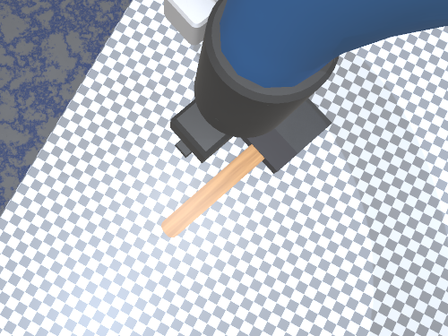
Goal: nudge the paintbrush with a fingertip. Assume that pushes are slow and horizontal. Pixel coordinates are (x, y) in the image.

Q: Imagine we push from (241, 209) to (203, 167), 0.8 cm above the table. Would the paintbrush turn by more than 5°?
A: Yes
